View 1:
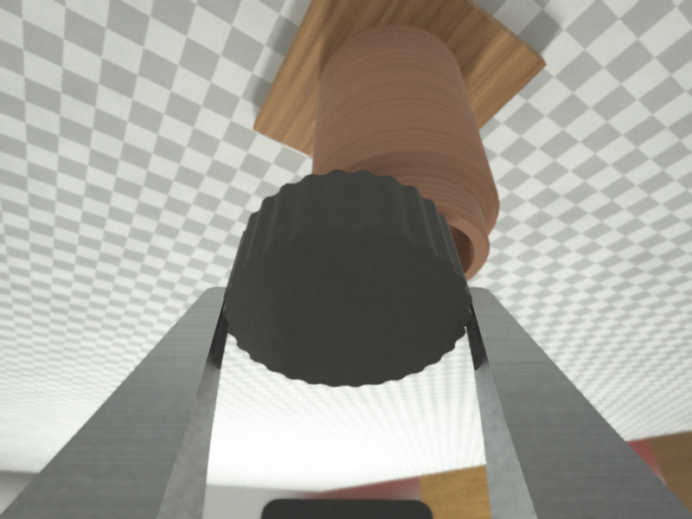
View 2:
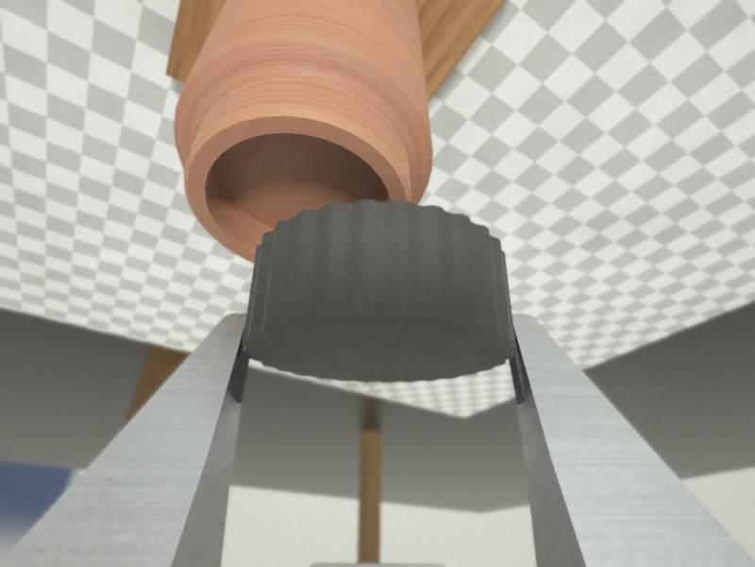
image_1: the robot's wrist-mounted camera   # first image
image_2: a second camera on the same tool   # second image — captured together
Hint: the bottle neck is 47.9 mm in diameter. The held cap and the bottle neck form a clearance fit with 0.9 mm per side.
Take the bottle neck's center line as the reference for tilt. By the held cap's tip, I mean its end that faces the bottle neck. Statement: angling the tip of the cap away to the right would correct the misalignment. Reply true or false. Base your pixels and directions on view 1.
true
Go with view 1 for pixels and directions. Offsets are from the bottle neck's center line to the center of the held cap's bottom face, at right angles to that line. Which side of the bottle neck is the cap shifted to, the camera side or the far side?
The camera side, 12.2 mm.
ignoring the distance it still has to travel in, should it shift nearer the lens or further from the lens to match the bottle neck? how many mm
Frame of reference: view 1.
further from the lens, 12.2 mm
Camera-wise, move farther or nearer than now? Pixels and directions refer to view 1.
Farther
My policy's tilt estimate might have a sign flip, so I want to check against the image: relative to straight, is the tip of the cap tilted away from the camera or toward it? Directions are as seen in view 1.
The tip is tilted away from the camera.
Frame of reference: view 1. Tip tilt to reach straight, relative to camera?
12° toward the camera.
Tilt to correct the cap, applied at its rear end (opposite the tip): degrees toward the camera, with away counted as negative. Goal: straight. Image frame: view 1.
-12°
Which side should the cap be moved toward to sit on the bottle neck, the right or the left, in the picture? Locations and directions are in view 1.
right
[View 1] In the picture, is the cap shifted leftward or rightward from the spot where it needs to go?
It's shifted leftward.
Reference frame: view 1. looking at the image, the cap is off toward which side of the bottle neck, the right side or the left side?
the left side
